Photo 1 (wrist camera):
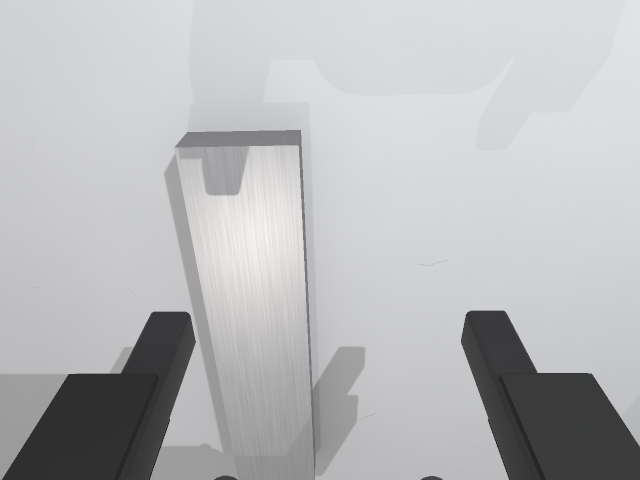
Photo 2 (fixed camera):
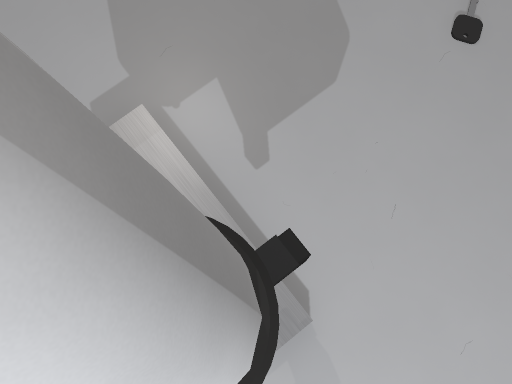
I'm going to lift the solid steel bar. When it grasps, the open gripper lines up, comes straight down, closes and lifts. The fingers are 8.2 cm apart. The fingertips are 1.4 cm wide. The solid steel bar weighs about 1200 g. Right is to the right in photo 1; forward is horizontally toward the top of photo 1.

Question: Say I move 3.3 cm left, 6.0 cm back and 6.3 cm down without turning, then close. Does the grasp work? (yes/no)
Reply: yes
